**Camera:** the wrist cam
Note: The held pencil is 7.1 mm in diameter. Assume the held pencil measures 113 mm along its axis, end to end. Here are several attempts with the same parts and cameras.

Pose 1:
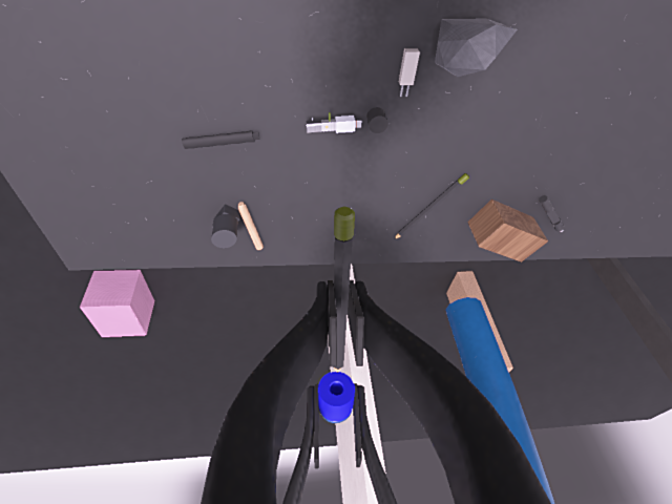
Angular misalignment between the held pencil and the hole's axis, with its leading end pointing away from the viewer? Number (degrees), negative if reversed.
0

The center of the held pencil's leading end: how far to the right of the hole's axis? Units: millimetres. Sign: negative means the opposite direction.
0.0

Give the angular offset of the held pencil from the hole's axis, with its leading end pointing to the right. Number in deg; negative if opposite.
0
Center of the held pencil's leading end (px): (337, 372)

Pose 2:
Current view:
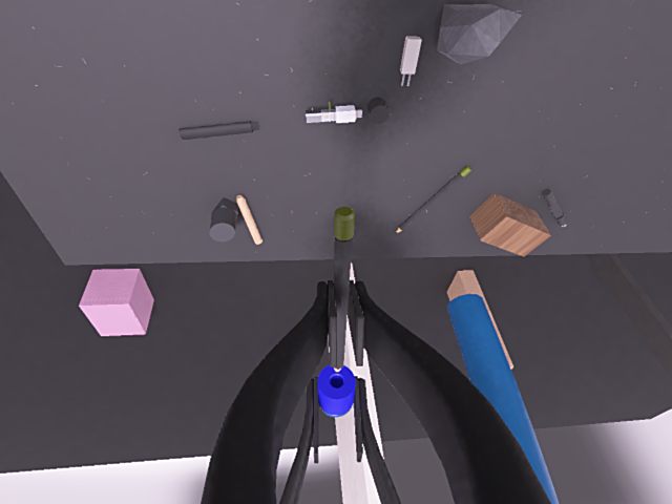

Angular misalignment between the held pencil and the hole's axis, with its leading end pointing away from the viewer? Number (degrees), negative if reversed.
0

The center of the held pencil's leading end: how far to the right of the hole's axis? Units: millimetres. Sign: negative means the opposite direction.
0.1

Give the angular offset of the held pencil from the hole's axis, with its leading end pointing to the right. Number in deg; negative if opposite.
0
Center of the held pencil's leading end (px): (337, 372)
